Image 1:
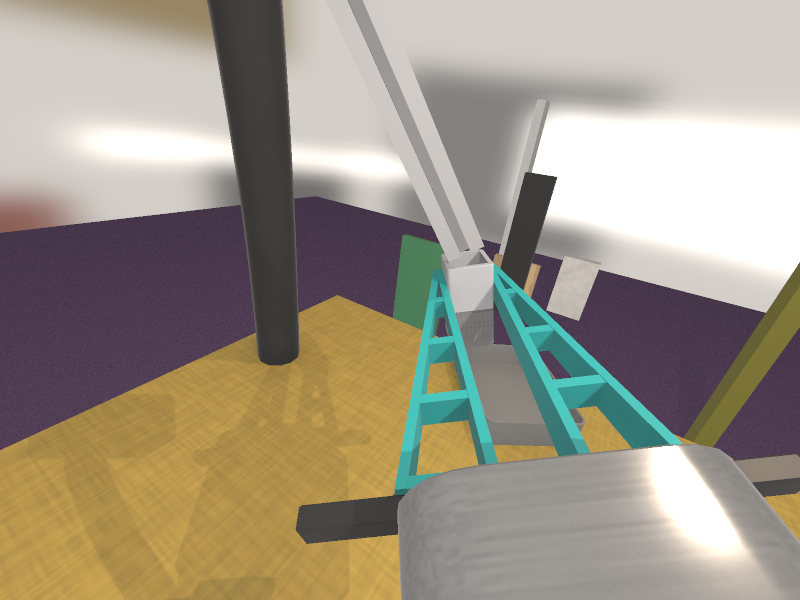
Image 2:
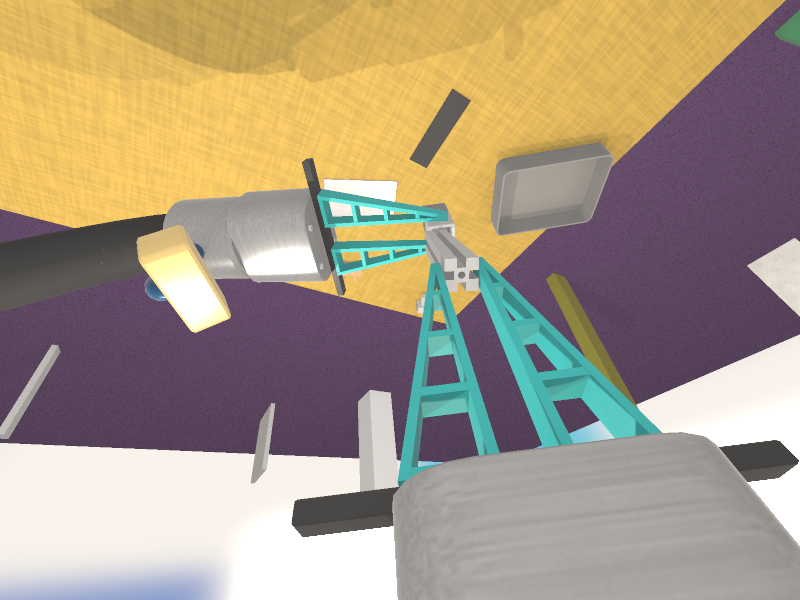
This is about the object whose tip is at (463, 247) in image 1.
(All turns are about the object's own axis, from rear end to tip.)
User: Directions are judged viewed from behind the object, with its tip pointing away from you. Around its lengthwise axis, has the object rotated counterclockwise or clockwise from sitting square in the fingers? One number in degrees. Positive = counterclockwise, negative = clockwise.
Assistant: -4.2
